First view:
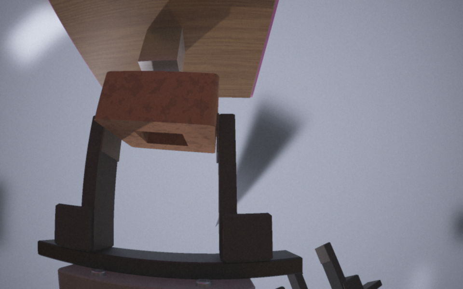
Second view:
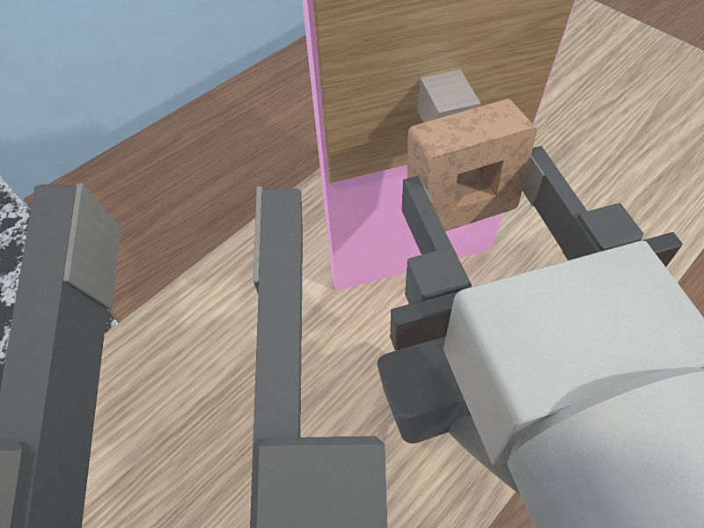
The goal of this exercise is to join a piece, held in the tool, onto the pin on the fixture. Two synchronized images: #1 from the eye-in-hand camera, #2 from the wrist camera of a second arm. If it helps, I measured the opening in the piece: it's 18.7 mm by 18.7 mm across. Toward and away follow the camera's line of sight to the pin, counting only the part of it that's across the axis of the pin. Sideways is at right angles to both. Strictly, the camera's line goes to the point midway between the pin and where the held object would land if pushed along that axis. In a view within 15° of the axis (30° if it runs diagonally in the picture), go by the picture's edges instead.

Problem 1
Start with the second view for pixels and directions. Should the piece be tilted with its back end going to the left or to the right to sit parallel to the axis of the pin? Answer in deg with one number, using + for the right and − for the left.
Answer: -6
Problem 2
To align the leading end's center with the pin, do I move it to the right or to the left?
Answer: right
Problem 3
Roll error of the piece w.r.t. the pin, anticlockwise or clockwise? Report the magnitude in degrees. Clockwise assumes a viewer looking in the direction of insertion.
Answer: 0 degrees
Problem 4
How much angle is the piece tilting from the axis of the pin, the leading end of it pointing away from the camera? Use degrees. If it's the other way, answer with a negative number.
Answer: 4
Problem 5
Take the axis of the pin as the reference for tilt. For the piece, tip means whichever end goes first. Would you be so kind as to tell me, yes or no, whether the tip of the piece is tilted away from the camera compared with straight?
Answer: Yes
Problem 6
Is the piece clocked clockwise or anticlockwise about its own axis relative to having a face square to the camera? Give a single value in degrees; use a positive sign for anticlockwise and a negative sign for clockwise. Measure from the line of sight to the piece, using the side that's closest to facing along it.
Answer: -30
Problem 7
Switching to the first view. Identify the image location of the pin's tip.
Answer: [160, 72]
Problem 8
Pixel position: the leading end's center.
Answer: [169, 96]
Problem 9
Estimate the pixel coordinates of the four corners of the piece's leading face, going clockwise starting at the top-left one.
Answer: [105, 70], [219, 73], [218, 117], [138, 112]
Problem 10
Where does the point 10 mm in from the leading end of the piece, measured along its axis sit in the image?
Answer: [165, 118]
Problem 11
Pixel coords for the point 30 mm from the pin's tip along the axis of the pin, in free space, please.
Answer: [151, 132]
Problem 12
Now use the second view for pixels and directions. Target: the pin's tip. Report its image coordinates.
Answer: [456, 124]
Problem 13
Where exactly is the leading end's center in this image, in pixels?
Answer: [455, 155]
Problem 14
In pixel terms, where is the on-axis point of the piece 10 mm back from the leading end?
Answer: [467, 171]
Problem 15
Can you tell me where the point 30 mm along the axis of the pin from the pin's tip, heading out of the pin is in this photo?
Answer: [486, 178]
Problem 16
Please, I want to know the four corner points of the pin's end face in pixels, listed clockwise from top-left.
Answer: [439, 112], [480, 103], [473, 135], [434, 144]
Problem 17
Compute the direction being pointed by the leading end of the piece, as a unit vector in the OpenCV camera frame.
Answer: [-0.34, -0.73, 0.60]
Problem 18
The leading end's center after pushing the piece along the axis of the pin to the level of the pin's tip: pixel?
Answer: [442, 130]
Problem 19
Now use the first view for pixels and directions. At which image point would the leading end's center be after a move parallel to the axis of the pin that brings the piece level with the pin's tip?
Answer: [172, 70]
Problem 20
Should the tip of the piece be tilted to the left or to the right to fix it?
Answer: The tip should be tilted to the left.
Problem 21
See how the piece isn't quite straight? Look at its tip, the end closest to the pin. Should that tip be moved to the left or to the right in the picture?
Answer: Left
